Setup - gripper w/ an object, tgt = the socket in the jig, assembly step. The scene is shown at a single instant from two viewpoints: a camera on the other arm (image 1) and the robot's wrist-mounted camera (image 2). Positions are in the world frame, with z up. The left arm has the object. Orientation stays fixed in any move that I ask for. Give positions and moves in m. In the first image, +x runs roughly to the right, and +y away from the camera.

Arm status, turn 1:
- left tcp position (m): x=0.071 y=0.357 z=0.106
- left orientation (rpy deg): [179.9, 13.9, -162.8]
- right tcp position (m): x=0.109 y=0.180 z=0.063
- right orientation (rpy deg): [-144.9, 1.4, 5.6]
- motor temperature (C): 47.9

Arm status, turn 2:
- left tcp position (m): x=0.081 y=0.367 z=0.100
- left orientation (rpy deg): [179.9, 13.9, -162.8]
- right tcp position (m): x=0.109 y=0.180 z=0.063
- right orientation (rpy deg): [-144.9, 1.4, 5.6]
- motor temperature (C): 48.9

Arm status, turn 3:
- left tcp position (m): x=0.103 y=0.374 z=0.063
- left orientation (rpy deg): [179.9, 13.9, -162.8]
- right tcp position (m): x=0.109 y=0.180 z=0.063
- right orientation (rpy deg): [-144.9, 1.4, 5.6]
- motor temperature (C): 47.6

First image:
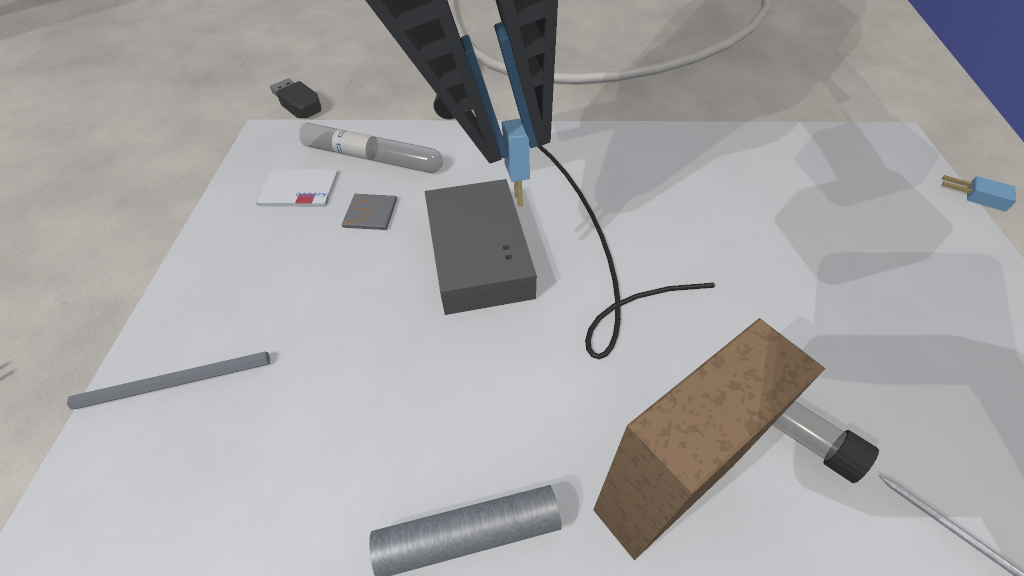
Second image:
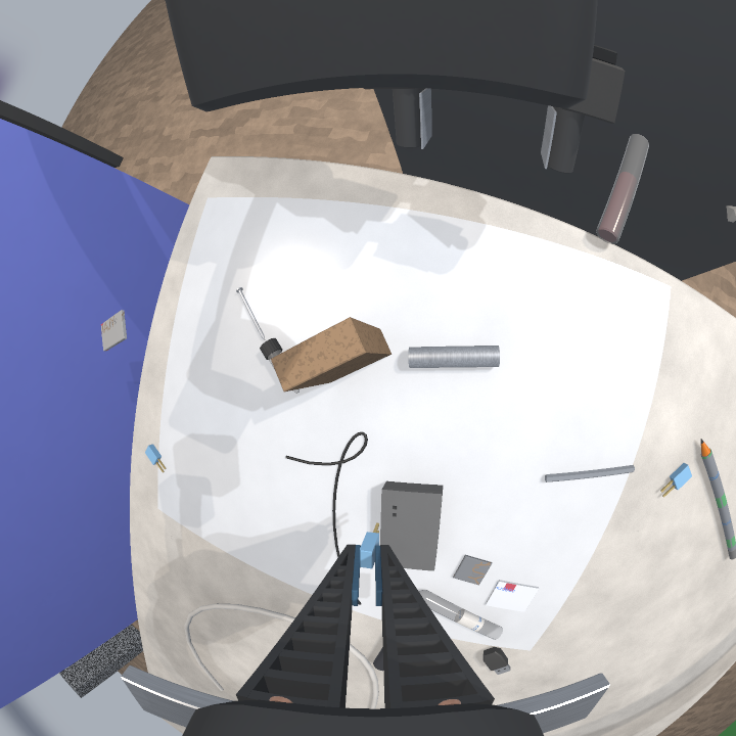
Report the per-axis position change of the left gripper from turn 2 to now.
x=0.022 y=0.007 z=-0.037

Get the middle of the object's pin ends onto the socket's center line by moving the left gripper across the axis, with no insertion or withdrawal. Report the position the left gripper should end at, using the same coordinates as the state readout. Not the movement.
x=0.098 y=0.376 z=0.063

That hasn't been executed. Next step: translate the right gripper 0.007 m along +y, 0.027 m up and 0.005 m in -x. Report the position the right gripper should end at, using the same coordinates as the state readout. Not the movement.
x=0.104 y=0.187 z=0.090
